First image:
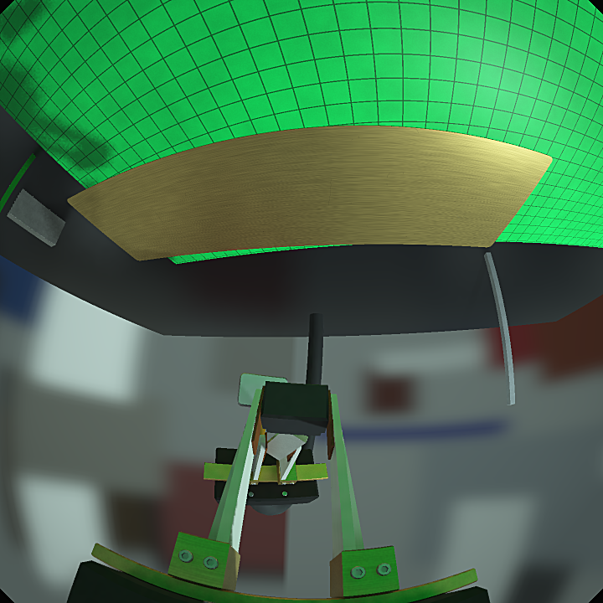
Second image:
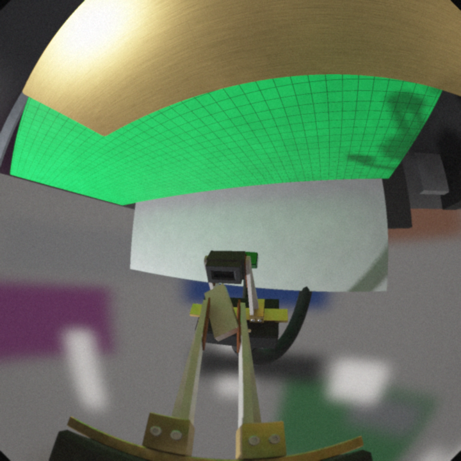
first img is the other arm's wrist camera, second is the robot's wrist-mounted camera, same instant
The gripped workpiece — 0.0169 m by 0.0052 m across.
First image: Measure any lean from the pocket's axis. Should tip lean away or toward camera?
toward
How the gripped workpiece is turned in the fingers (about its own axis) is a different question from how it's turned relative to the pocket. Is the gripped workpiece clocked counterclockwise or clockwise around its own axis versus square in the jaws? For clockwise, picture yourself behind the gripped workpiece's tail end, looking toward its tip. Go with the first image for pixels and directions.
Counterclockwise
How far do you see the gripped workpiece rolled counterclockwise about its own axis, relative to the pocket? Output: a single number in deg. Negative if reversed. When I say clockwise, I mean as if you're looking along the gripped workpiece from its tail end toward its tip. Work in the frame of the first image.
+22
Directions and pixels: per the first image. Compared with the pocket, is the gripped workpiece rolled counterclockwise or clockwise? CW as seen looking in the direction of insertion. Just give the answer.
Counterclockwise
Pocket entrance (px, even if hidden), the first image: (294, 420)
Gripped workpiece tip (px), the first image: (296, 433)
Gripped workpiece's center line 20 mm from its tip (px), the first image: (283, 443)
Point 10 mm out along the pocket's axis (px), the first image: (293, 427)
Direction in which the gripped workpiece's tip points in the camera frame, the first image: [0.46, -0.72, -0.52]
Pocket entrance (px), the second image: (223, 275)
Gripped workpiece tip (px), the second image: (215, 290)
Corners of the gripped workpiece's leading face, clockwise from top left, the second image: (204, 293), (223, 283), (226, 287), (207, 296)
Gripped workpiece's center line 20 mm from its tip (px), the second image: (220, 308)
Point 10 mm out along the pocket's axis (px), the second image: (220, 282)
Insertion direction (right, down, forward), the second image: [0.18, -0.38, 0.90]
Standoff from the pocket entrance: 20.2 mm
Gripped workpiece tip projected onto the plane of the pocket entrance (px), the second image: (221, 275)
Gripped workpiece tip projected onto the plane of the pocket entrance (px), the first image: (297, 421)
